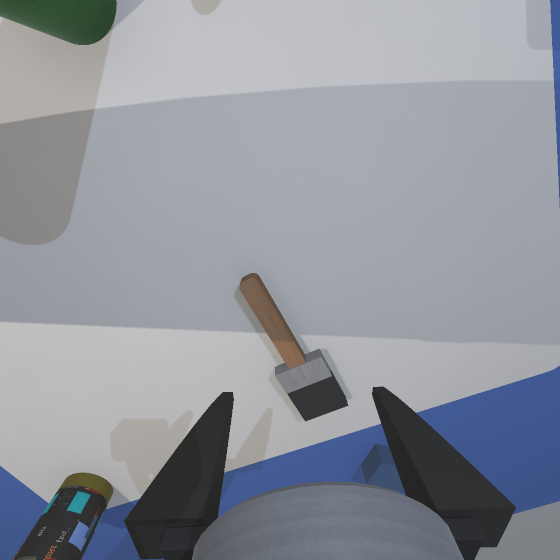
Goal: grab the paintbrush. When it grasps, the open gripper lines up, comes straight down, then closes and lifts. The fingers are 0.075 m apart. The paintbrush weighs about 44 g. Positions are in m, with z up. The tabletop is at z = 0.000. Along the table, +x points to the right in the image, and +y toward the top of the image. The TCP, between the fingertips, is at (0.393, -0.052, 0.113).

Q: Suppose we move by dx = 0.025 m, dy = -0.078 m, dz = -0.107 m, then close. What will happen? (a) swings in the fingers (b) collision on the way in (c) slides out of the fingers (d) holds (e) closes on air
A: b

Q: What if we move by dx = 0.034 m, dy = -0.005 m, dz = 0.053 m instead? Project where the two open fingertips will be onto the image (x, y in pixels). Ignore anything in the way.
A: (305, 514) and (505, 507)

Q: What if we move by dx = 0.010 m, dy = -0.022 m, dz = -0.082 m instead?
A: (260, 340) and (349, 337)

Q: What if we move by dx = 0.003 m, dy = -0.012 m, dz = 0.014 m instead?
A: (236, 433) and (383, 428)

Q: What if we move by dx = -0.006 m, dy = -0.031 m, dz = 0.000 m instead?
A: (226, 435) and (355, 430)
